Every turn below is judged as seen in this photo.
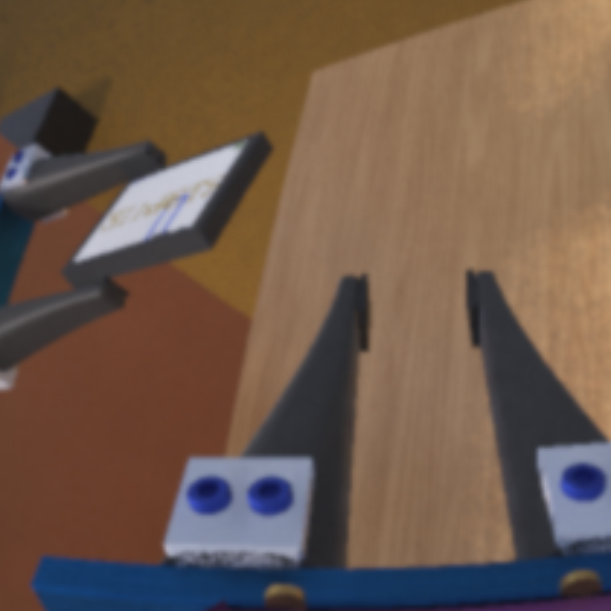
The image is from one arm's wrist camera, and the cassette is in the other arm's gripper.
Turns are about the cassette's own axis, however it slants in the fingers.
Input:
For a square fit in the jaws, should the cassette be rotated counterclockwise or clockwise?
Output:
Counterclockwise
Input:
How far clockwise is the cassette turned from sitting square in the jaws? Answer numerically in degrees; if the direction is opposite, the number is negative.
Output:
18
